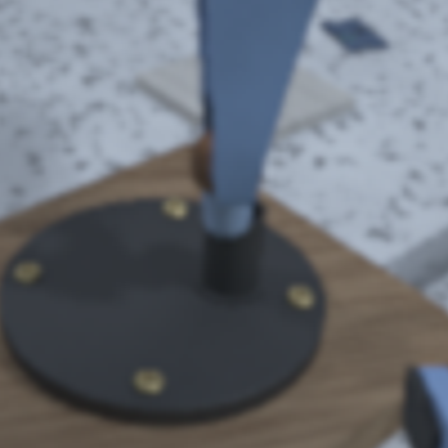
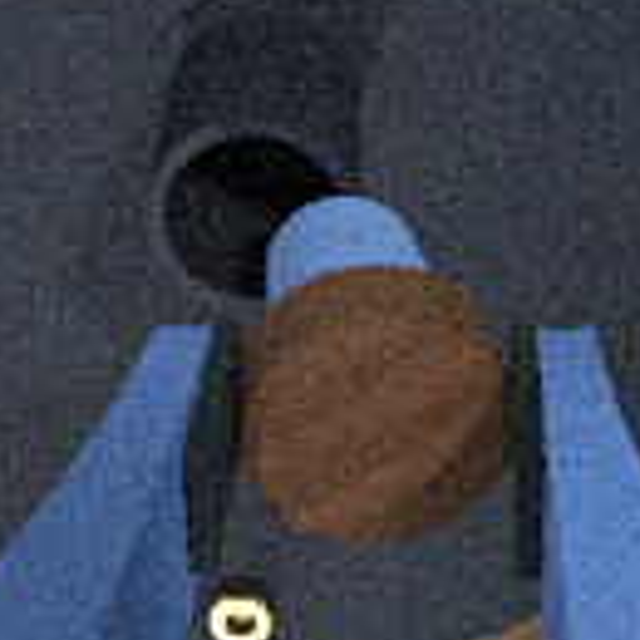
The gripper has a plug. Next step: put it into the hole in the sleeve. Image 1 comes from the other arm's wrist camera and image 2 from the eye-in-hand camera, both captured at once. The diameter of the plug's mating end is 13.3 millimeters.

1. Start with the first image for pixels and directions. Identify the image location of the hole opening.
(236, 208)
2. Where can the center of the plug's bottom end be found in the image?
(226, 221)
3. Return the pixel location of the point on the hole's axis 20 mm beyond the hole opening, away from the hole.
(241, 144)
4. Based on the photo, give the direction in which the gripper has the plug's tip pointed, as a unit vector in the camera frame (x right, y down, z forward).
[-0.01, 0.74, 0.67]
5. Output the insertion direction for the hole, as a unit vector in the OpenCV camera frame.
[-0.06, 0.81, 0.58]
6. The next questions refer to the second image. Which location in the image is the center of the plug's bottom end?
(341, 262)
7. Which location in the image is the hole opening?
(253, 218)
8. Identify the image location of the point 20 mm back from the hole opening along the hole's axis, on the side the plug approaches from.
(242, 347)
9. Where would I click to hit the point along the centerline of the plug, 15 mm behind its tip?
(365, 371)
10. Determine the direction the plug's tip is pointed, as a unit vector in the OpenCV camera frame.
[-0.16, -0.41, 0.90]
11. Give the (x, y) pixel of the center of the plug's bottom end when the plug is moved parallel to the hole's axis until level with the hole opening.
(341, 257)
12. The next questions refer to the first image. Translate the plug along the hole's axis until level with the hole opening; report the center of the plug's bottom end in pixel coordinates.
(226, 223)
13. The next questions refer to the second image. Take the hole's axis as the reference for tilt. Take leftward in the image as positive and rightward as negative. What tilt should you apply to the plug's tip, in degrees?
-6°
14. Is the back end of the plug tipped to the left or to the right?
right
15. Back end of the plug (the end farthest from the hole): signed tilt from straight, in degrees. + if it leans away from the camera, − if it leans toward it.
4°
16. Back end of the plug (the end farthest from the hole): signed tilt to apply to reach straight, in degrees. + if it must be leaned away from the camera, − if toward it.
-4°
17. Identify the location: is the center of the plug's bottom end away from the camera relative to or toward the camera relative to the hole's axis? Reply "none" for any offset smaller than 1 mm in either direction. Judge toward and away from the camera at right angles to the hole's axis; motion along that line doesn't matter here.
Away
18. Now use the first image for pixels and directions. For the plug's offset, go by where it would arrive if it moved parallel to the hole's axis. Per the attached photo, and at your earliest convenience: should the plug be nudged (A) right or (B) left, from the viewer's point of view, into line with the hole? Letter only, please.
A
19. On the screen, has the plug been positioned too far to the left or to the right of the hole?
It has been positioned too far to the left.
